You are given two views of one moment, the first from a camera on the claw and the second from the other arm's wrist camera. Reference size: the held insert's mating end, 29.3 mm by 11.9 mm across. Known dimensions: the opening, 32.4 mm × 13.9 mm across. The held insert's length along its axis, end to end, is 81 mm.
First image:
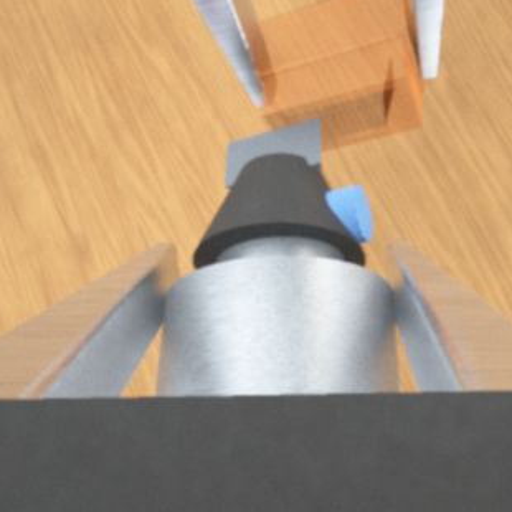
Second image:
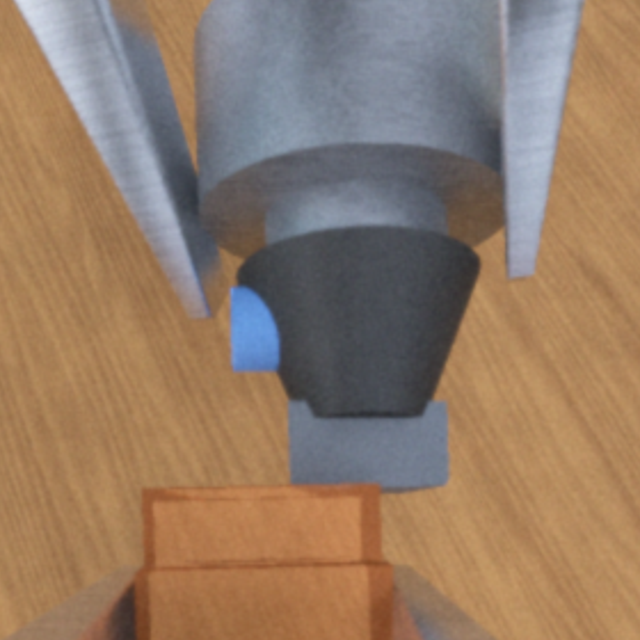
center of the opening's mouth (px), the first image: (344, 121)
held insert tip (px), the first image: (281, 141)
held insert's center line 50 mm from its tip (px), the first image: (279, 301)
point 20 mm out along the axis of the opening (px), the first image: (346, 181)
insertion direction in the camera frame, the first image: [-0.02, -0.90, 0.43]
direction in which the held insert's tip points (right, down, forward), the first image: [-0.02, -0.90, 0.43]
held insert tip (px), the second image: (364, 490)
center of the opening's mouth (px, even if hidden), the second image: (259, 493)
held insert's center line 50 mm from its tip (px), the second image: (355, 222)
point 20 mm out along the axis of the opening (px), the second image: (256, 383)
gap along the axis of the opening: 0.1 mm
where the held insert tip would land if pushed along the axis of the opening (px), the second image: (364, 491)
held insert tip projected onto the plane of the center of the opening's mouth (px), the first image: (281, 141)

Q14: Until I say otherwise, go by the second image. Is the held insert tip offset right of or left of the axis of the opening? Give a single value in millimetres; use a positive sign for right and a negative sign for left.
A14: +19.4

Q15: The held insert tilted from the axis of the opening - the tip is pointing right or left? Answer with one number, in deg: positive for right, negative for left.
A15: 0

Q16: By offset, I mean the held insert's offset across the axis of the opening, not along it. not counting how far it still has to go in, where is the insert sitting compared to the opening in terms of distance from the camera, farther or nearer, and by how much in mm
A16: farther, 3.6 mm

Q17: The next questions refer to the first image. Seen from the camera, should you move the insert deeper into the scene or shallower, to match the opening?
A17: Shallower

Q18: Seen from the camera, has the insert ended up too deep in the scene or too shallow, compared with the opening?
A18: Too deep
